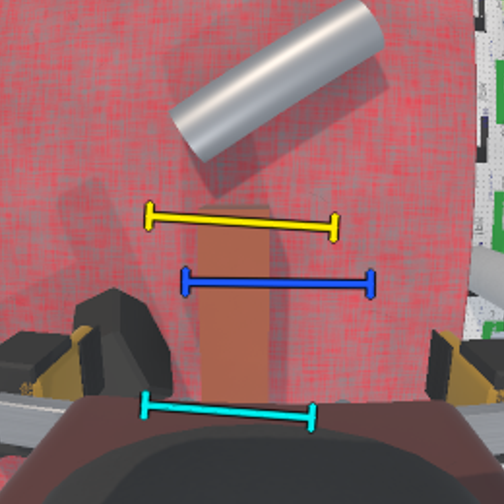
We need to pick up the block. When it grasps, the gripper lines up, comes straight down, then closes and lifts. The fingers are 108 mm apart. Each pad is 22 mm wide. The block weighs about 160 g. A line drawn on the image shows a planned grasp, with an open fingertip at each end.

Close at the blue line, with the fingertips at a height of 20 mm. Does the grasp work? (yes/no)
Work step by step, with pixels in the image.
Open fingertips: (185, 281) and (370, 284)
Way in: clear.
The fingers overlap it by 23 mm from their tips.
Width at the pads: 39 mm
Once gripped, the pads press on it head-on.
Weight: about 160 g
Center of mass: (236, 303), 12 mm horizontally from the middle of where it's gripped
The pads can hold that.
Answer: yes
